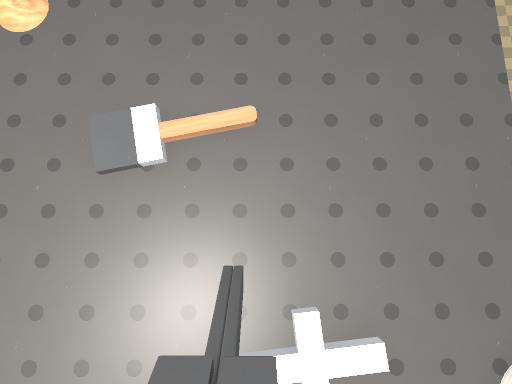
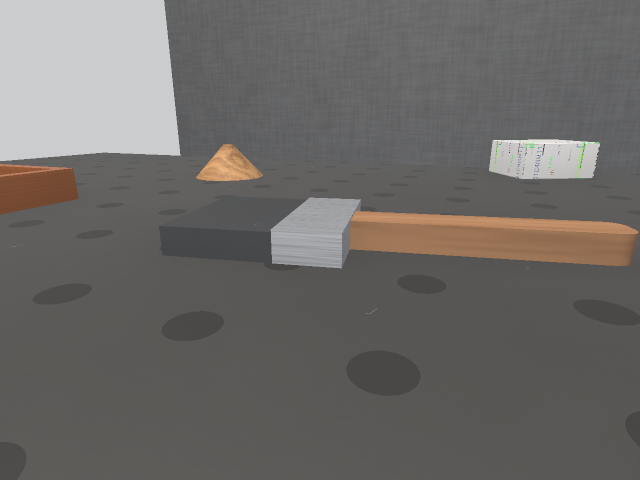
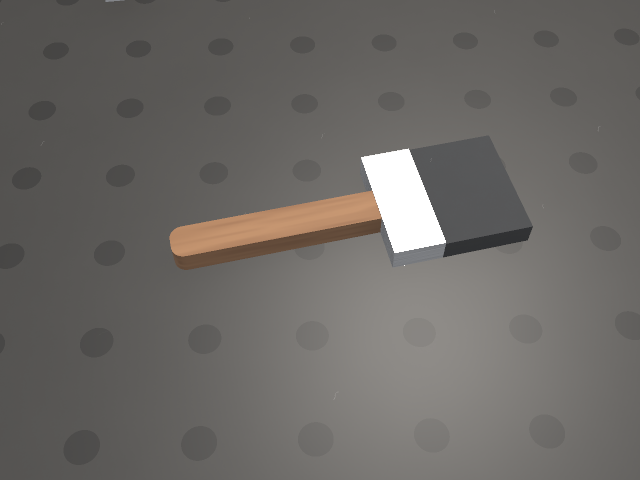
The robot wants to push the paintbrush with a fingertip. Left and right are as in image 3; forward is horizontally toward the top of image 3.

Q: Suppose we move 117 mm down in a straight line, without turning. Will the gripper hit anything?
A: No
